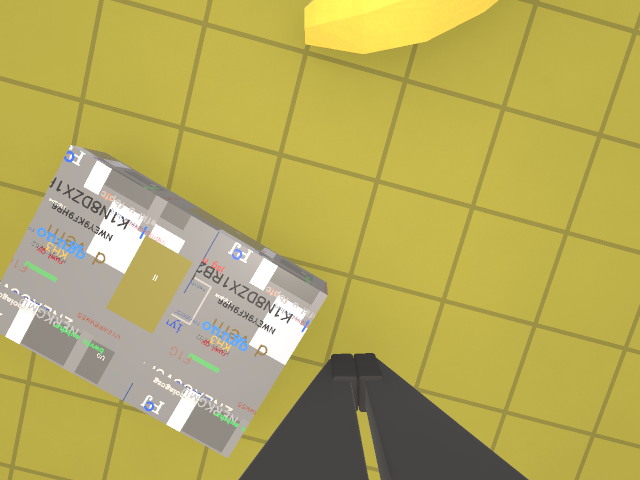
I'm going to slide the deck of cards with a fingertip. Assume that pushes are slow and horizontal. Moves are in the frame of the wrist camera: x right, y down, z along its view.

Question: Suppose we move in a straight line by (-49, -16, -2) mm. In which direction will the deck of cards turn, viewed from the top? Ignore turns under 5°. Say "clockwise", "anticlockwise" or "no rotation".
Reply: no rotation

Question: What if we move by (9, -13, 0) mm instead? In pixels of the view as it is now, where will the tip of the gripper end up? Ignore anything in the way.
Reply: (378, 330)

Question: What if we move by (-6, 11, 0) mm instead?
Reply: (334, 402)

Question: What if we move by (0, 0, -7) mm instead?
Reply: (355, 376)
